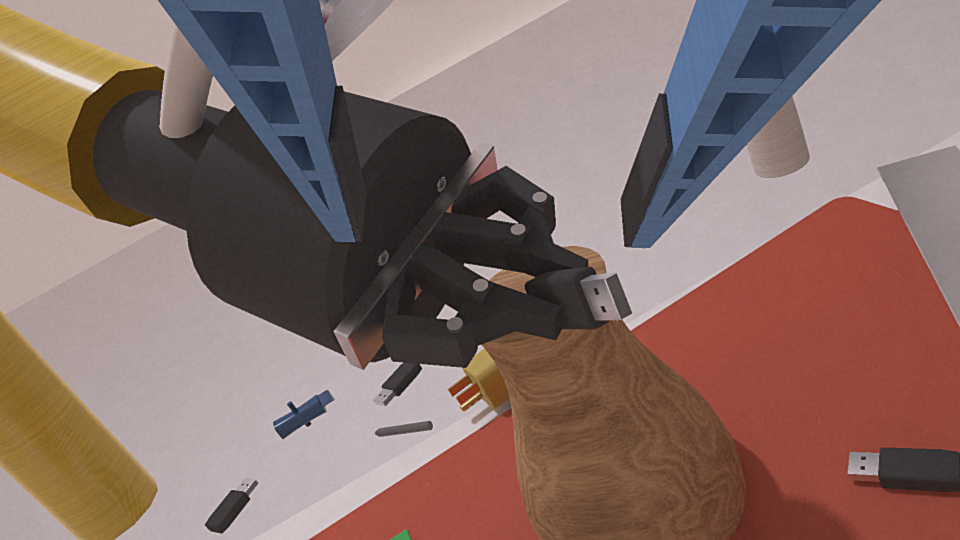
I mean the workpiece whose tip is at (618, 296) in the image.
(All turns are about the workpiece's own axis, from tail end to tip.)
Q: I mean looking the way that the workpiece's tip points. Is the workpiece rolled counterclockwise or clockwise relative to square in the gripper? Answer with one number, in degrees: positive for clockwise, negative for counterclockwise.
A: -25
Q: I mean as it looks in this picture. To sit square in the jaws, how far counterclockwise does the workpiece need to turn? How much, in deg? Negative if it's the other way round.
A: +25
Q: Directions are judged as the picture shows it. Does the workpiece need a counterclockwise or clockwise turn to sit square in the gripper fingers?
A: Counterclockwise
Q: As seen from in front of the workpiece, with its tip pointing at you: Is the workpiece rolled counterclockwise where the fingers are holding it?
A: No
